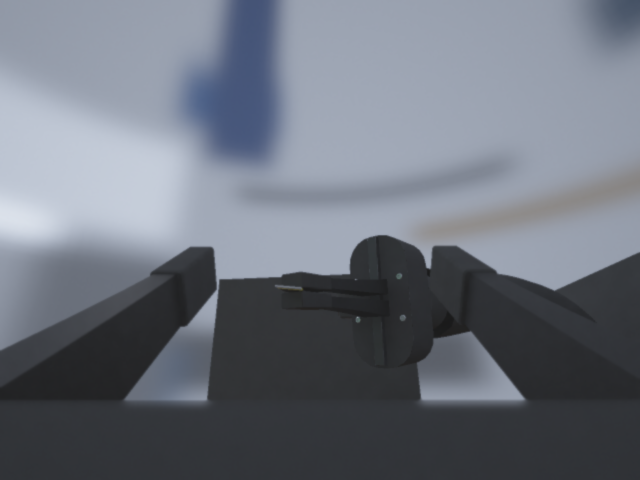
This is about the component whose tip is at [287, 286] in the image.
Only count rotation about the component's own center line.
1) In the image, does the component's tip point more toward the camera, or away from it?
Toward
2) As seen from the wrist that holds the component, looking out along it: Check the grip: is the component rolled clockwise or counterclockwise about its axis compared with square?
Counterclockwise
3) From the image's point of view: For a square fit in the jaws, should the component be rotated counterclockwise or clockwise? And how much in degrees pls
6.7° counterclockwise
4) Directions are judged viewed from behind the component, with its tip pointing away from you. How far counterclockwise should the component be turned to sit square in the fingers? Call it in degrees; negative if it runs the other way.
-6.7
